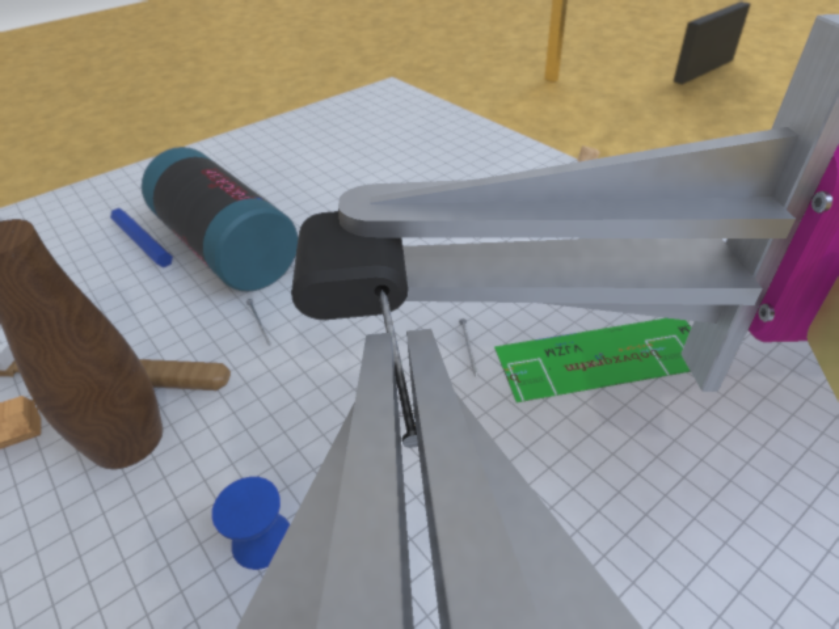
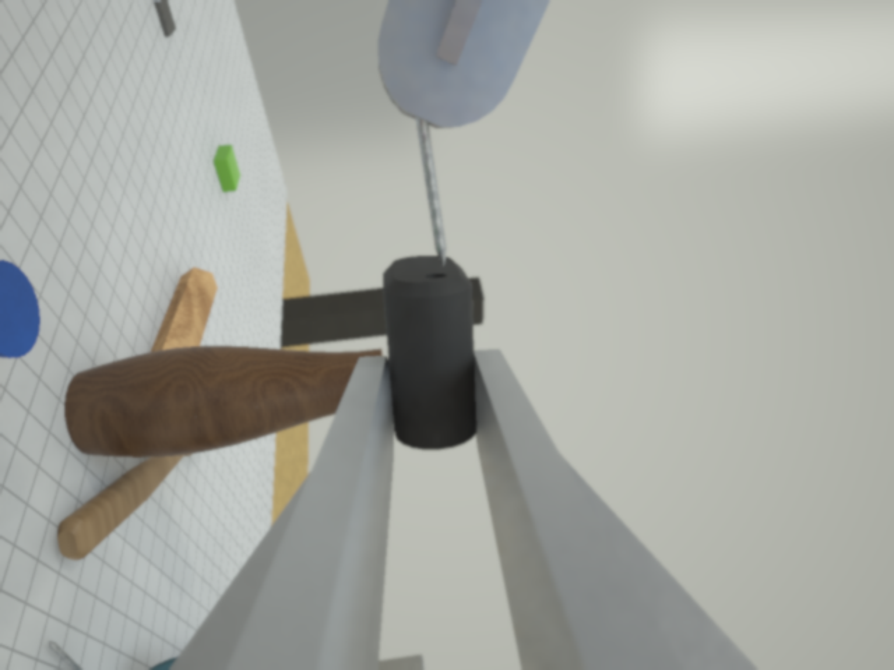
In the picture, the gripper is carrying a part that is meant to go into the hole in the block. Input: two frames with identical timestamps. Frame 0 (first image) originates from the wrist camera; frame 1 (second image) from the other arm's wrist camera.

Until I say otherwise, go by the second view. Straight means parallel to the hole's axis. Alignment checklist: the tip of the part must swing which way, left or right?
left

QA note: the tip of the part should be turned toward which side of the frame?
Left

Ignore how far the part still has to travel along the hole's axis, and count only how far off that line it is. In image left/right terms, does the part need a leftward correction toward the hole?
Yes

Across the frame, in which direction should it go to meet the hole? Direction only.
left

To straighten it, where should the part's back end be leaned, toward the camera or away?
It should be leaned away from the camera.

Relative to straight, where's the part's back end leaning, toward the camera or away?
It's leaning toward the camera.
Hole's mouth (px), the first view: (382, 290)
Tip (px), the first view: (381, 290)
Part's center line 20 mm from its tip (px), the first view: (395, 355)
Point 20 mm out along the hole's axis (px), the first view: (385, 349)
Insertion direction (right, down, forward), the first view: [-0.09, -0.64, 0.77]
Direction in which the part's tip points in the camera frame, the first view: [-0.19, -0.70, 0.69]
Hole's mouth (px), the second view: (436, 275)
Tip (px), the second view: (443, 265)
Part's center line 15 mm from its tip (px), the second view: (429, 173)
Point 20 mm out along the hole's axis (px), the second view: (429, 149)
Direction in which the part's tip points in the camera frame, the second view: [0.14, 0.91, 0.40]
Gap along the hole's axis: 1.6 mm
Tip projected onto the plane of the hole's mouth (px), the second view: (444, 275)
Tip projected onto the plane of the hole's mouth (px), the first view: (381, 286)

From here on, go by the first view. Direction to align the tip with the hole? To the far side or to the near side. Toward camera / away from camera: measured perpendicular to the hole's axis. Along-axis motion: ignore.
Far side
